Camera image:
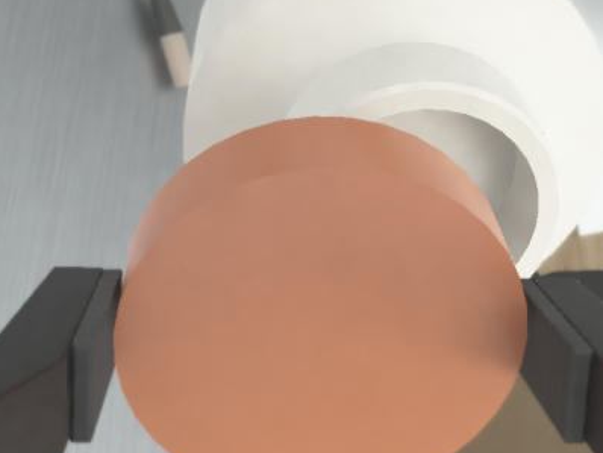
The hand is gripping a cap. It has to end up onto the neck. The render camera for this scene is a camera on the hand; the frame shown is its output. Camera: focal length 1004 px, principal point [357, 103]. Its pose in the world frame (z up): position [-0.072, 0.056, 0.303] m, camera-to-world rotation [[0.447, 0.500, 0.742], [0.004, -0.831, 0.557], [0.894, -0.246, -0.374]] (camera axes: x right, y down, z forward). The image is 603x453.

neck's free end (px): [421, 216]
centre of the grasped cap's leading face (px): [318, 284]
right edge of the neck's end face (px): [558, 191]
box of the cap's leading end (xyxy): [126, 115, 502, 427]
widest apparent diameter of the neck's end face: 280 px
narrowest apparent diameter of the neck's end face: 236 px
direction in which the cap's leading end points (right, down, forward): [-0.10, -0.43, 0.90]
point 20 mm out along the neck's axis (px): [441, 291]
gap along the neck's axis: 19.6 mm
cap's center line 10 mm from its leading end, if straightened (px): [322, 329]
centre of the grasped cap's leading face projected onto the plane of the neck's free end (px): [311, 210]
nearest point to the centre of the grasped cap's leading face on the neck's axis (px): [441, 289]
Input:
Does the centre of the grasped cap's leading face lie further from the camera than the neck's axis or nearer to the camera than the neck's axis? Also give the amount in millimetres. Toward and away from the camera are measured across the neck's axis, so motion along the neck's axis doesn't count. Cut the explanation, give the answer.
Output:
4.9 mm nearer
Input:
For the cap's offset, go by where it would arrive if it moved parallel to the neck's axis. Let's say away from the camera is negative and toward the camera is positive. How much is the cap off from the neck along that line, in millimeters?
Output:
+4.9 mm
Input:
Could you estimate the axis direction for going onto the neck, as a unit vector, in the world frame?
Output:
[0.41, 0.86, -0.31]
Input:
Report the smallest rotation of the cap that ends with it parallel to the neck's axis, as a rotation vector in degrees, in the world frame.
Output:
[0, 0, 0]
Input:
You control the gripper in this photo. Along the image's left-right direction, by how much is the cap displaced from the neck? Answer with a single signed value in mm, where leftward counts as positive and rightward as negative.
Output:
+17.1 mm
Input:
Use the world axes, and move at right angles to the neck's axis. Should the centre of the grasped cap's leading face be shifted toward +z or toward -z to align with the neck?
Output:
+z
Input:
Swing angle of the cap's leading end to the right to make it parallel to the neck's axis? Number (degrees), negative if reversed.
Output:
0
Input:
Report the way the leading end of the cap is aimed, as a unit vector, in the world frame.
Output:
[0.41, 0.86, -0.31]
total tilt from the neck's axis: 0°
